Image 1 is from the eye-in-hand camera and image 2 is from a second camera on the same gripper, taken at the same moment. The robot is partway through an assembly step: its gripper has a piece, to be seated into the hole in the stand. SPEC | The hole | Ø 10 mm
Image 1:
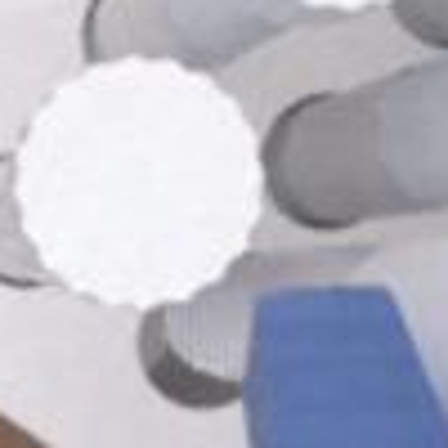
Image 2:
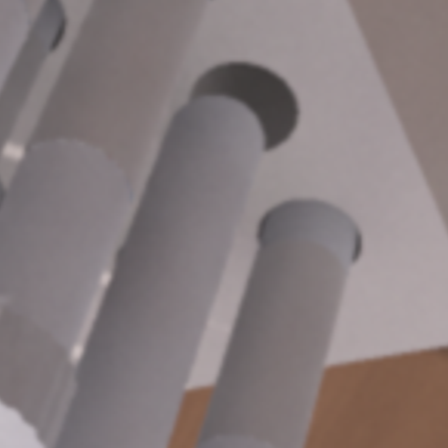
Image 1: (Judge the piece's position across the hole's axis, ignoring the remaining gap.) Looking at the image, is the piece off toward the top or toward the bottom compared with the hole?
It's off toward the top of the image.
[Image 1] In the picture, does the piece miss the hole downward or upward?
It misses upward in the picture.
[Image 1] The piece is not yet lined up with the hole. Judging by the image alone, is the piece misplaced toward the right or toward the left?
Toward the right
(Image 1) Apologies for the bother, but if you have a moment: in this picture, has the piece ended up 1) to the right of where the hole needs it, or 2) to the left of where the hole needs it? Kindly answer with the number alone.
1
